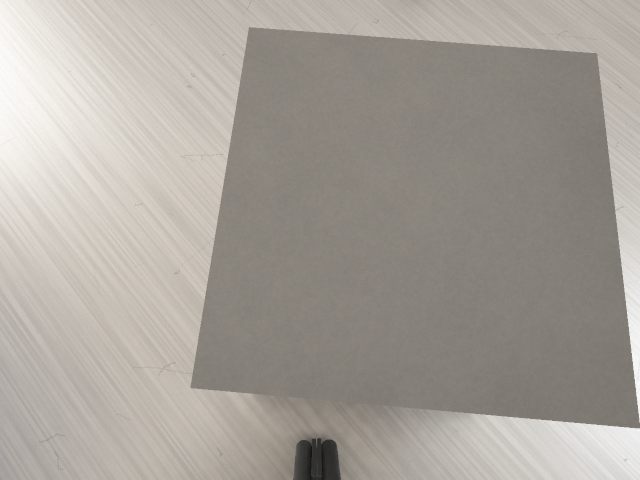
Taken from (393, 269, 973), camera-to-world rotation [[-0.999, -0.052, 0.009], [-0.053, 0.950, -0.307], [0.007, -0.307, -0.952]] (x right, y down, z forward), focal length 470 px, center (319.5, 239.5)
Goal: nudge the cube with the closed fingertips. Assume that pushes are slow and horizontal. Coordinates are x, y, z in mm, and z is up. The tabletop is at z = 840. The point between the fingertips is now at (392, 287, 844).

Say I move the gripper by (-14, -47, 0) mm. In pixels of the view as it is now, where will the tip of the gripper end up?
(376, 287)

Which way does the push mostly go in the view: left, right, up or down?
up

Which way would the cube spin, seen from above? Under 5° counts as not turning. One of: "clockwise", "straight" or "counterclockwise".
straight
